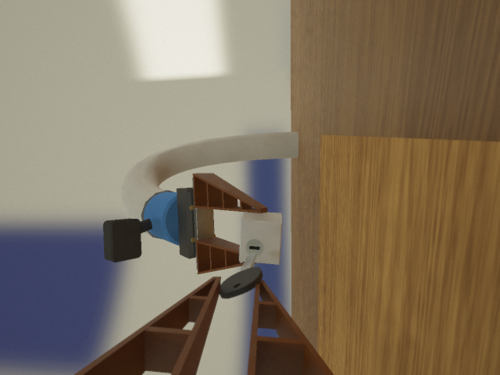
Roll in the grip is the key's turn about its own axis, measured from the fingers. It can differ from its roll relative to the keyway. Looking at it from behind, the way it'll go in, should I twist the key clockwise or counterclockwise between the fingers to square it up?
clockwise
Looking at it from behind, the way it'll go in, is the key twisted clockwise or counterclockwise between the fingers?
counterclockwise
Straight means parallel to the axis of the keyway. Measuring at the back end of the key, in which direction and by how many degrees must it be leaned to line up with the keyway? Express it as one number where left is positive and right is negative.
-3.0°
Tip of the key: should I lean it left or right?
Left.
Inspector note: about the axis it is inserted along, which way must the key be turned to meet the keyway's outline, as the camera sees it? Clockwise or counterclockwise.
clockwise
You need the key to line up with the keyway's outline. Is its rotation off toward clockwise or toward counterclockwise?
It's off toward counterclockwise.
